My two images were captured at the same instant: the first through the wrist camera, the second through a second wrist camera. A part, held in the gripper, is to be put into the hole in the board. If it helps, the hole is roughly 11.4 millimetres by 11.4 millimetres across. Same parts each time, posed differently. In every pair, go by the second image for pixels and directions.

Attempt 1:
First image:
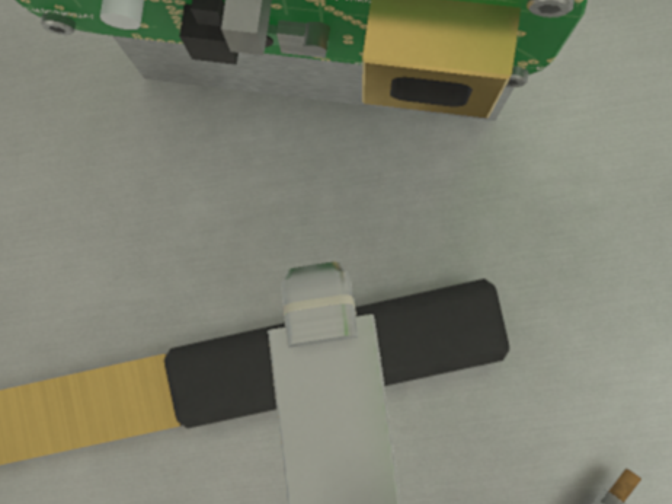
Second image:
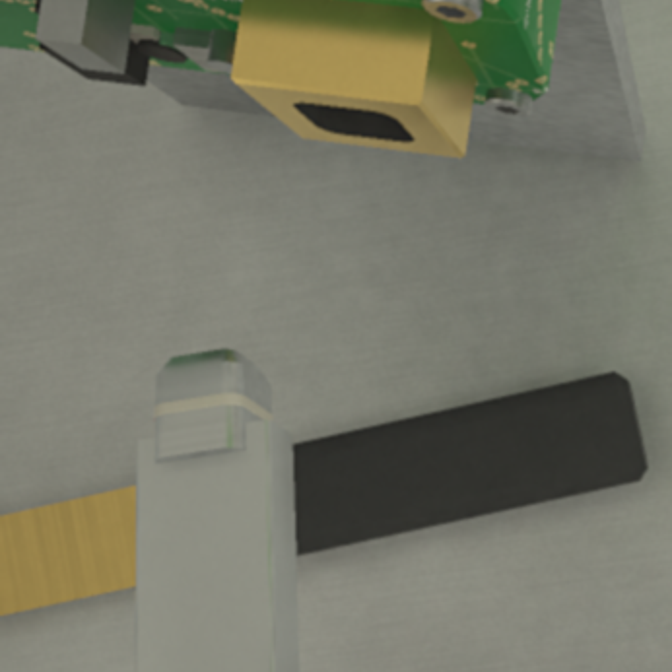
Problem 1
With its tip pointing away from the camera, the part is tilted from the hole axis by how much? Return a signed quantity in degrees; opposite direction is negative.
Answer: +19.5

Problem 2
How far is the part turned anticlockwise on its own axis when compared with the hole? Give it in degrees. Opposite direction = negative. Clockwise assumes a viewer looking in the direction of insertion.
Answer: +3.9
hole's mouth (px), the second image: [355, 123]
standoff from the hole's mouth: 28.0 mm

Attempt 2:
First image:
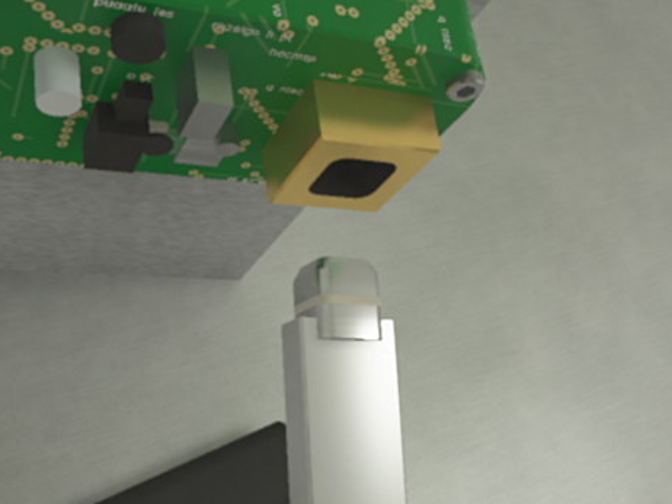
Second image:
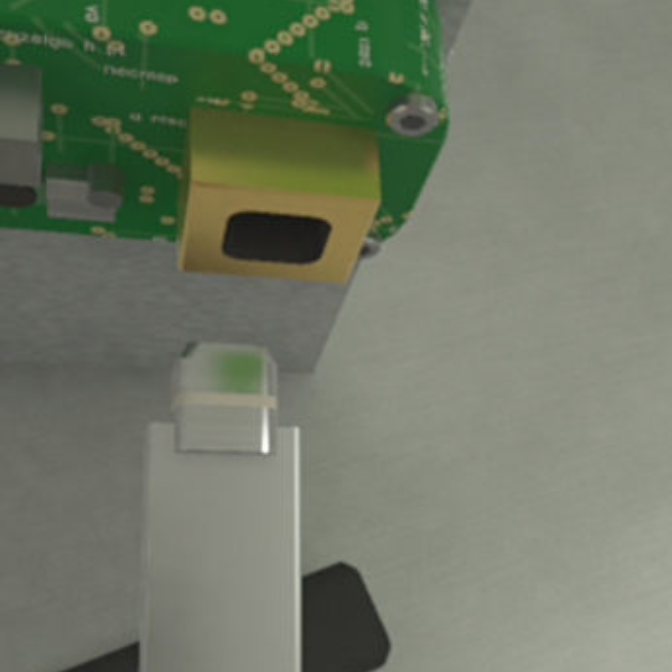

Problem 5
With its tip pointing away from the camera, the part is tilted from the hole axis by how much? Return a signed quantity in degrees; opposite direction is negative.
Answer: -9.2

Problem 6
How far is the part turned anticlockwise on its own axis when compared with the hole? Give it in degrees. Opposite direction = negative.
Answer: -0.8
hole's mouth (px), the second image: [276, 238]
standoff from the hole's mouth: 15.1 mm

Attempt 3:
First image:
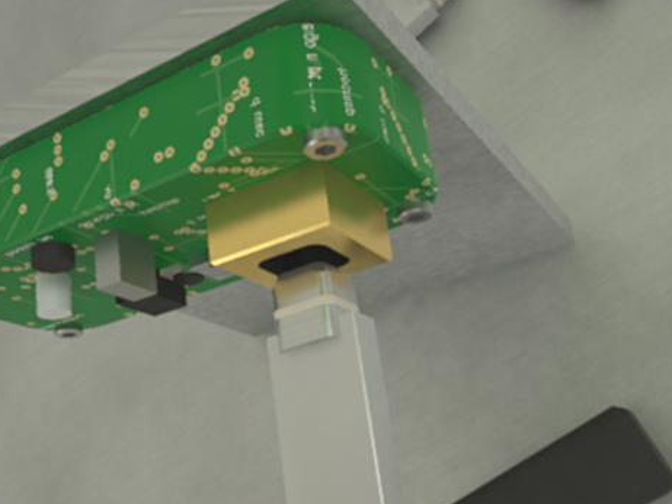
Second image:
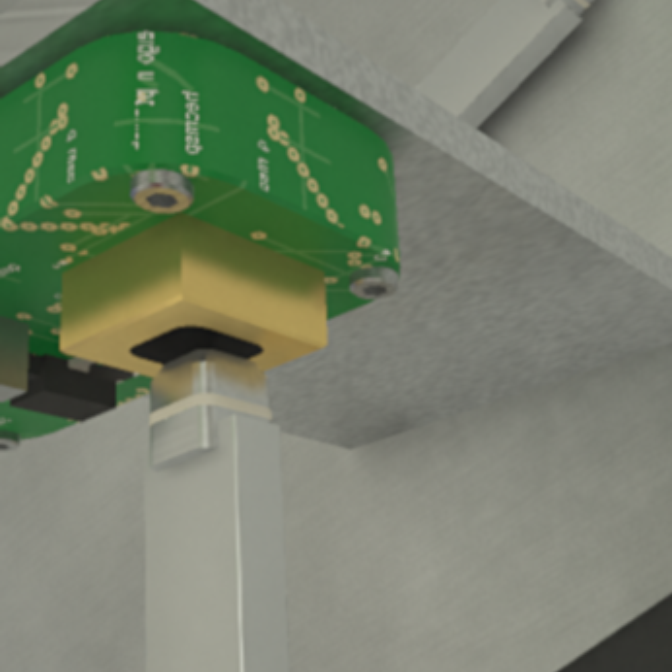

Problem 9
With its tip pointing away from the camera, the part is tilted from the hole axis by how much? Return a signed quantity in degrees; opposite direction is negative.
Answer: +0.5

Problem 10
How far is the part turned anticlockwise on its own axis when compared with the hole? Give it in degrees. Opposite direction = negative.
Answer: +1.3
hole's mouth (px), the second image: [197, 350]
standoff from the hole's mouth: 1.5 mm

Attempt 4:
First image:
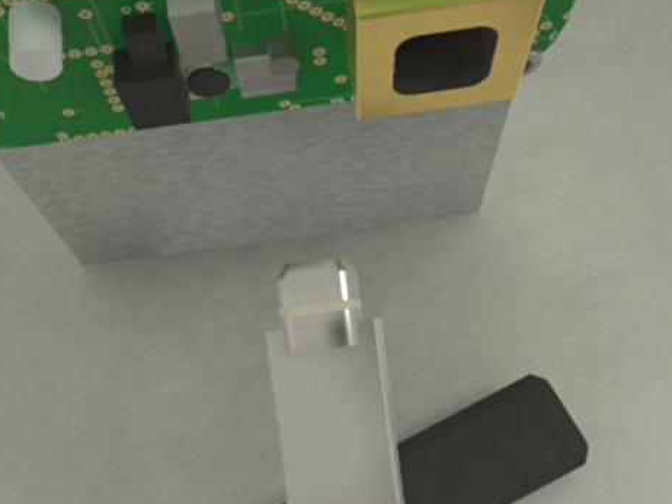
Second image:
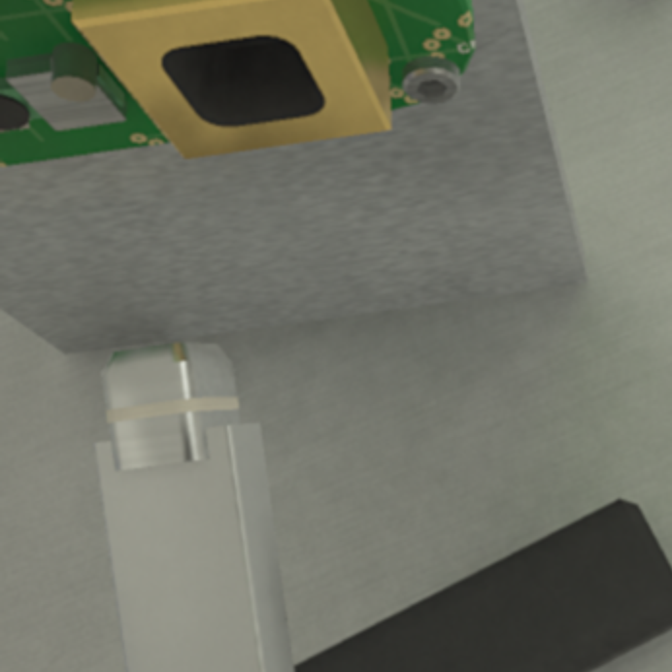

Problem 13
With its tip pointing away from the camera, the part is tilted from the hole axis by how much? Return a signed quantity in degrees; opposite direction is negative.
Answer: -18.5

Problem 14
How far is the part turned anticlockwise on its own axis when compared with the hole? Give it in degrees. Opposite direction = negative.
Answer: +8.8
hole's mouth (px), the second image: [246, 83]
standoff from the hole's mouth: 12.5 mm
